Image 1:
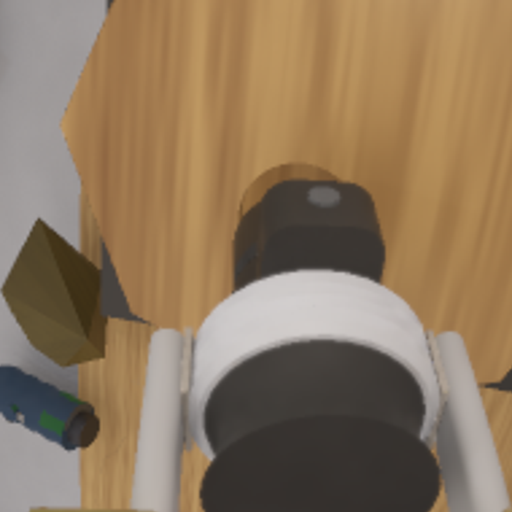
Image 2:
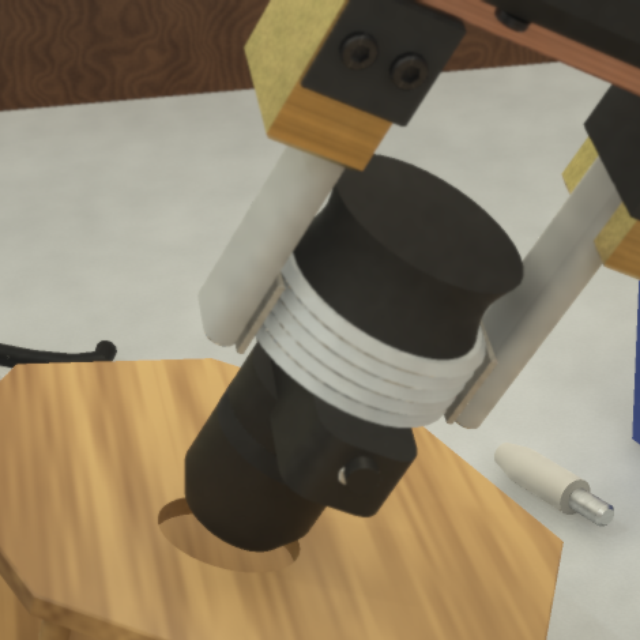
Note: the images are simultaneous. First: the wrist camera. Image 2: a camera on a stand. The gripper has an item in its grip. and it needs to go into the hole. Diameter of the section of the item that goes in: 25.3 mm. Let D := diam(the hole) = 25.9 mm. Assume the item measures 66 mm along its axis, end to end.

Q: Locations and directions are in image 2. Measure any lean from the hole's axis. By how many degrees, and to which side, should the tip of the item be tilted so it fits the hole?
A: 16° to the right
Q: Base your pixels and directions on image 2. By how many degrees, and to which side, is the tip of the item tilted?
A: 16° to the left
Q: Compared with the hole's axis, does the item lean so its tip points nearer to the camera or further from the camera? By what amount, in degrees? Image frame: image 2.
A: Further, 9 degrees
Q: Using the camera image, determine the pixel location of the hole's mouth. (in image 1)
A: (299, 222)
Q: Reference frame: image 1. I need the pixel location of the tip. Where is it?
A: (295, 230)
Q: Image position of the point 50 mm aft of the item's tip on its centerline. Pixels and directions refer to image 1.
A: (314, 412)
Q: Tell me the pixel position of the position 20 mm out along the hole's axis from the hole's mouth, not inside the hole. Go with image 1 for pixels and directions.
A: (284, 257)
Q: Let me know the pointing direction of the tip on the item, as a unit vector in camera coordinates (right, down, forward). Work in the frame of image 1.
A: [0.02, -0.71, 0.71]
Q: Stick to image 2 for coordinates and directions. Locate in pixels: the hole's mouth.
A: (228, 533)
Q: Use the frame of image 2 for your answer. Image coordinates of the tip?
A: (235, 509)
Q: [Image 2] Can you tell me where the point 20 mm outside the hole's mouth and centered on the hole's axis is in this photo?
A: (255, 434)
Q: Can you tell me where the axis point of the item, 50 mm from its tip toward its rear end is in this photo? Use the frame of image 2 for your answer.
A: (378, 297)
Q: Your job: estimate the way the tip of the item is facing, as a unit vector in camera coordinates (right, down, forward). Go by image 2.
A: [-0.43, 0.72, 0.55]
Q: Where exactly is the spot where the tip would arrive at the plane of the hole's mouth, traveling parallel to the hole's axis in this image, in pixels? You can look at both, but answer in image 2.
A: (229, 533)
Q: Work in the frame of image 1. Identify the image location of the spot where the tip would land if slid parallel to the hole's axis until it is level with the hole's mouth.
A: (299, 222)
